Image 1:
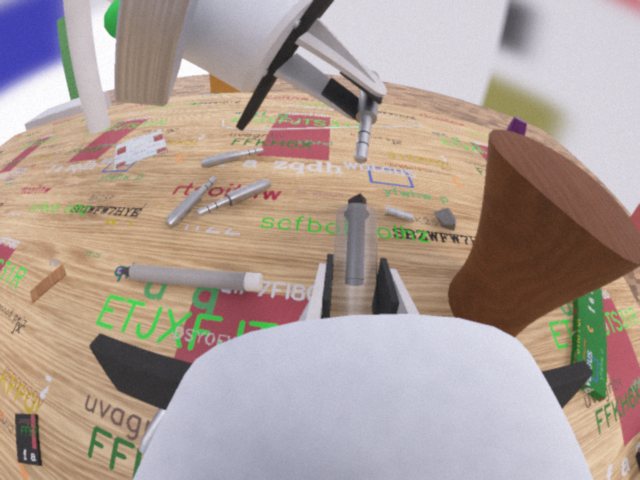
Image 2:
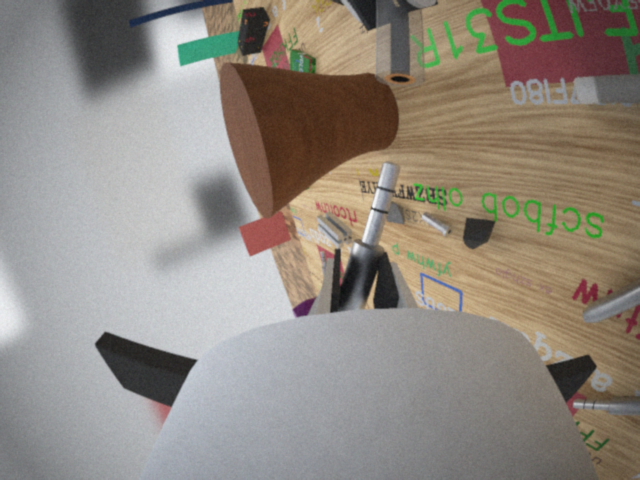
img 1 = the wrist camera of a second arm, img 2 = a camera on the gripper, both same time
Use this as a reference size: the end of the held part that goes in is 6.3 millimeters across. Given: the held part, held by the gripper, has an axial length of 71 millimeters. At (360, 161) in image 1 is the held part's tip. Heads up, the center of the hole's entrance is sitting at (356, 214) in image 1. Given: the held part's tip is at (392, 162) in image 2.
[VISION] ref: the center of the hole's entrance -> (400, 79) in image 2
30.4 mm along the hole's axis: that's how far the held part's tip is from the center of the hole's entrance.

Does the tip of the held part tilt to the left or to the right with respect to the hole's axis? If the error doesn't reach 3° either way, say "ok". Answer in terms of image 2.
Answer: right
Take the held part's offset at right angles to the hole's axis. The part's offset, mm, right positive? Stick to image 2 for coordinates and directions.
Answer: -1.4 mm
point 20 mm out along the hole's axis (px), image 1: (357, 178)
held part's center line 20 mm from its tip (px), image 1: (364, 131)
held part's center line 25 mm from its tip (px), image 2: (373, 231)
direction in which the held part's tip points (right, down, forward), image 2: [0.24, -0.93, -0.27]
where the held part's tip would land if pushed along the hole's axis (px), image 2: (396, 79)
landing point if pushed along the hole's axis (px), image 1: (359, 213)
